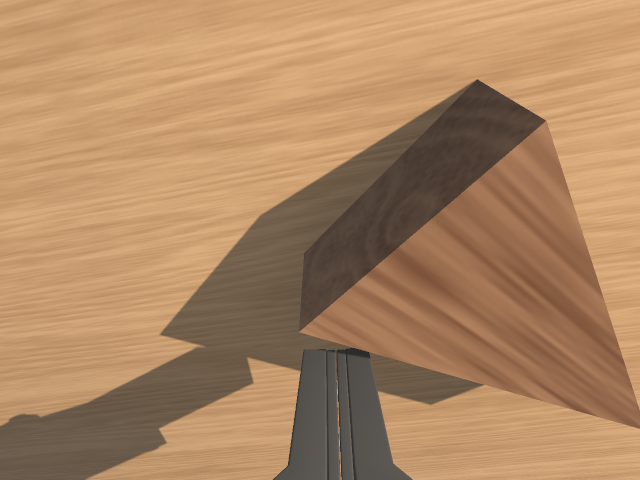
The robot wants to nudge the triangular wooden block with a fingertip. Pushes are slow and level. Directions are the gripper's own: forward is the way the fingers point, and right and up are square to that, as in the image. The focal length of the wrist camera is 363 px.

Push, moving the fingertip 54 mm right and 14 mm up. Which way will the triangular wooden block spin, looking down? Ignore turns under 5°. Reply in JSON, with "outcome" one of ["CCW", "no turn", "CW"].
{"outcome": "CCW"}

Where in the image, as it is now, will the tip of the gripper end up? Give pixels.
(555, 334)
